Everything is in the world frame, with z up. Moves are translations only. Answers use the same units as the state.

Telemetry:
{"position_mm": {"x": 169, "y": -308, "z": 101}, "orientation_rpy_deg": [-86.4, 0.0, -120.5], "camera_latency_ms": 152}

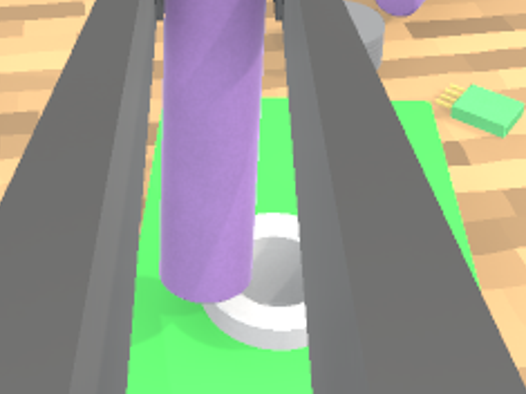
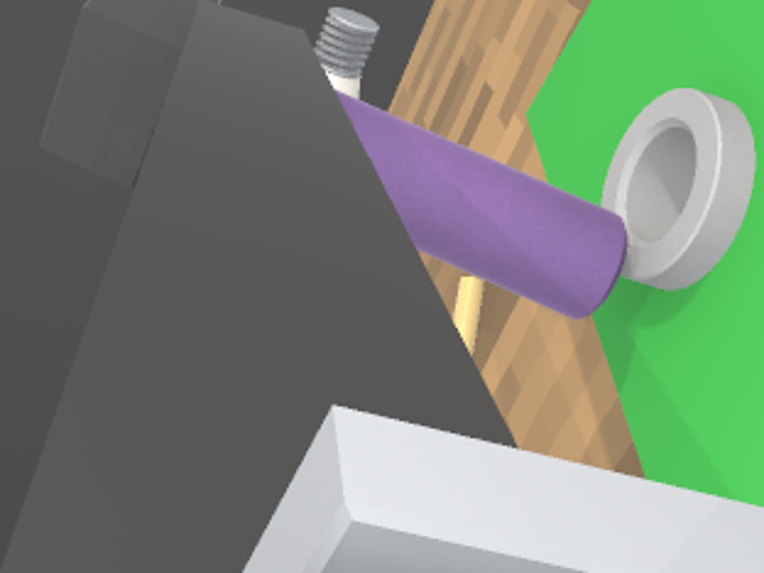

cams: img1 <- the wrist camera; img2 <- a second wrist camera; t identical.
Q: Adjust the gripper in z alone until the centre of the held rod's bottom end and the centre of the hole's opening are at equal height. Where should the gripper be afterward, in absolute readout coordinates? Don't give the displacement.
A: {"x": 169, "y": -308, "z": 97}

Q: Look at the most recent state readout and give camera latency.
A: 152 ms
